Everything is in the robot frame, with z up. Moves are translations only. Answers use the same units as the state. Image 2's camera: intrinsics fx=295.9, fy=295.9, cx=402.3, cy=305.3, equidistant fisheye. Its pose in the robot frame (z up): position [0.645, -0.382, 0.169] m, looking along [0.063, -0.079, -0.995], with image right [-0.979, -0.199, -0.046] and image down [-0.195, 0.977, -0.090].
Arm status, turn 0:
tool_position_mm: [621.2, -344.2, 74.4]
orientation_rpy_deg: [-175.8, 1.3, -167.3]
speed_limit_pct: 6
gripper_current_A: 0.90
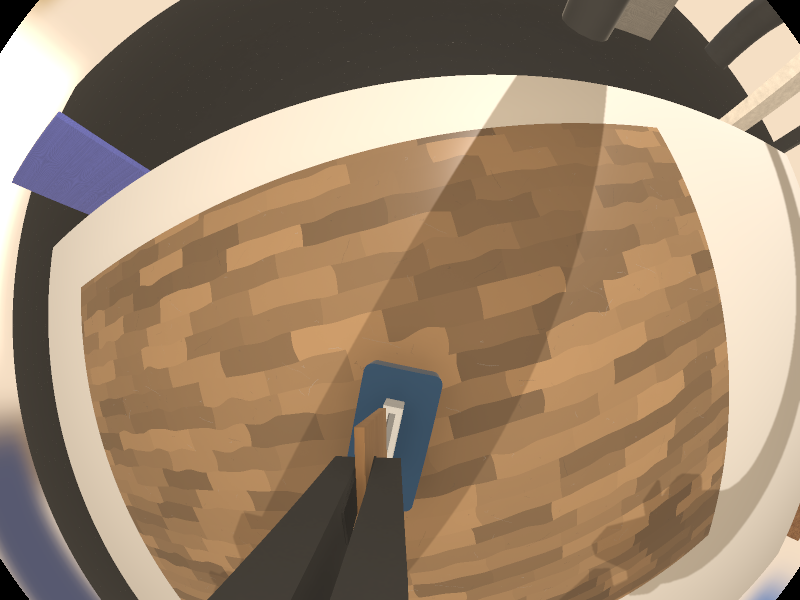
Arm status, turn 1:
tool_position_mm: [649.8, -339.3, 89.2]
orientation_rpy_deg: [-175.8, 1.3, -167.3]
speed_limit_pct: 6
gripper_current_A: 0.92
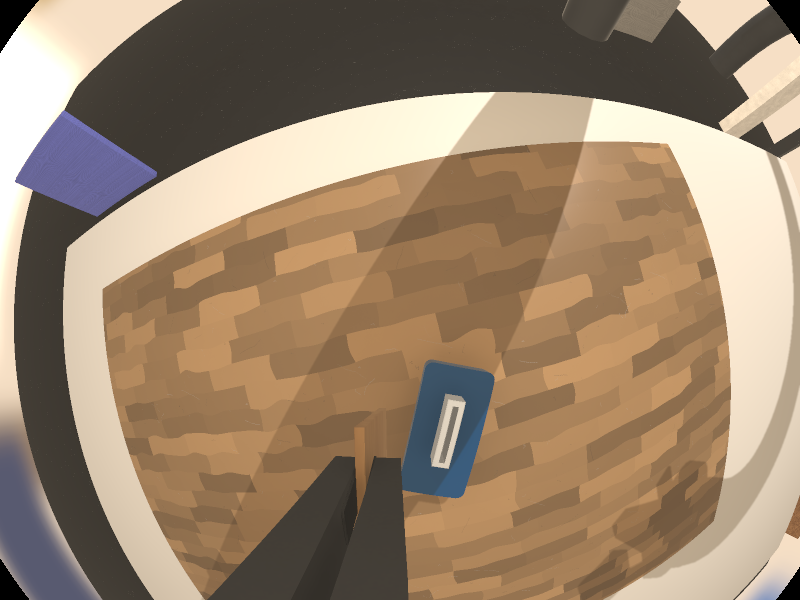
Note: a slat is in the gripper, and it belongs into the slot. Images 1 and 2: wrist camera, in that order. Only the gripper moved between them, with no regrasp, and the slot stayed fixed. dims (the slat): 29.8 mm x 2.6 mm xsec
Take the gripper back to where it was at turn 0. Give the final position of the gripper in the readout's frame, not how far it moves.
[621.2, -344.2, 74.4]
